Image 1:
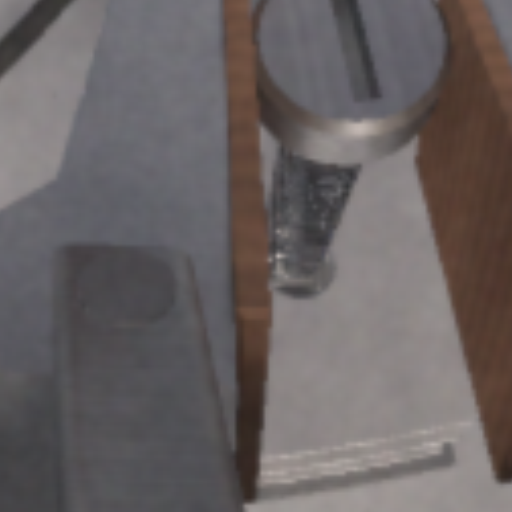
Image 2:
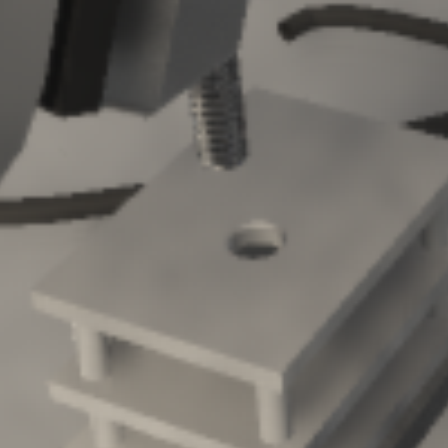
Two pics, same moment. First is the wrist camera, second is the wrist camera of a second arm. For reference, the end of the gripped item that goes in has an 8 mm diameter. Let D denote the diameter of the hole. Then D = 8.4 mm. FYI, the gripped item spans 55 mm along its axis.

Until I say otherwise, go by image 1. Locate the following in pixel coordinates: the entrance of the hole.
(300, 266)
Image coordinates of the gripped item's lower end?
(292, 249)
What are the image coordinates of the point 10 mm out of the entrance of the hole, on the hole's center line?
(304, 242)
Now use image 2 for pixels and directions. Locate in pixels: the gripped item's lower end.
(223, 156)
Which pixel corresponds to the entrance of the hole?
(255, 240)
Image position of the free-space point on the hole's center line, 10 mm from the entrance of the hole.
(250, 189)
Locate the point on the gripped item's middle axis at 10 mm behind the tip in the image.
(217, 102)
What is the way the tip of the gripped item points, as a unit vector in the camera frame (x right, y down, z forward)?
[0.00, 0.78, 0.63]
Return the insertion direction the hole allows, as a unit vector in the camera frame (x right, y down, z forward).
[0.00, 0.81, 0.59]
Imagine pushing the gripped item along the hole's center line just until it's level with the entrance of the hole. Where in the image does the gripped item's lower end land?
(232, 246)
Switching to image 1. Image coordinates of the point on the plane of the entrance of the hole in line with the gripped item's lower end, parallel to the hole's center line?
(285, 289)
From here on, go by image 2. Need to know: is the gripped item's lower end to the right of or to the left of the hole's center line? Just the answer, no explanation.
left
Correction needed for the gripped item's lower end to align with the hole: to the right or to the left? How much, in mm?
right, 4 mm
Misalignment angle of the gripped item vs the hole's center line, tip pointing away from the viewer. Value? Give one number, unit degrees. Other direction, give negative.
+3
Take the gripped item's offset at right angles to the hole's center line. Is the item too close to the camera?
Yes.
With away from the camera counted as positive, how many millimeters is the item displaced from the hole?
-1 mm
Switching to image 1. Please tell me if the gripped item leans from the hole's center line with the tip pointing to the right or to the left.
left
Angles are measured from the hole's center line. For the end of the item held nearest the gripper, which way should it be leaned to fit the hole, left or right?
left
